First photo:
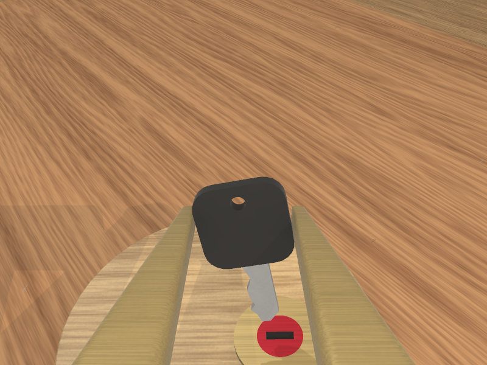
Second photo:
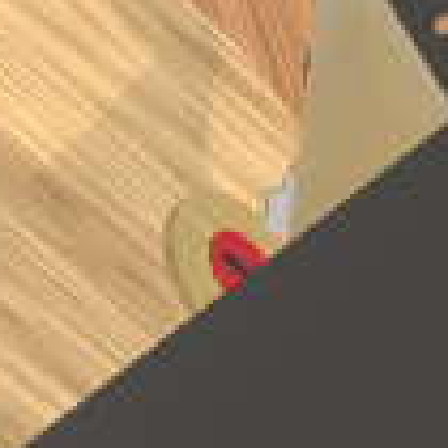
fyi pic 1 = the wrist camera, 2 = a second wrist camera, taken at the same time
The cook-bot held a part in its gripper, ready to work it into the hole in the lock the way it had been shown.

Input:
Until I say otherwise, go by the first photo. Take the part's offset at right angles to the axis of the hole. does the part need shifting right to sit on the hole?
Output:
yes

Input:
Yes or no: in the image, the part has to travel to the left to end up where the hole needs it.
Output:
No

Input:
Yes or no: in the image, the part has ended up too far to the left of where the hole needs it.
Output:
Yes

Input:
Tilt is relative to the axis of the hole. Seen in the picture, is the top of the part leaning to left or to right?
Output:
left

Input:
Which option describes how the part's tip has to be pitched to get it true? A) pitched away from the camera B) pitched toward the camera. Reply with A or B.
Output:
A

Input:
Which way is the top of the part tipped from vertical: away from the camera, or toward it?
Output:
away

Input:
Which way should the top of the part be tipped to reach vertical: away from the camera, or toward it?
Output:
toward
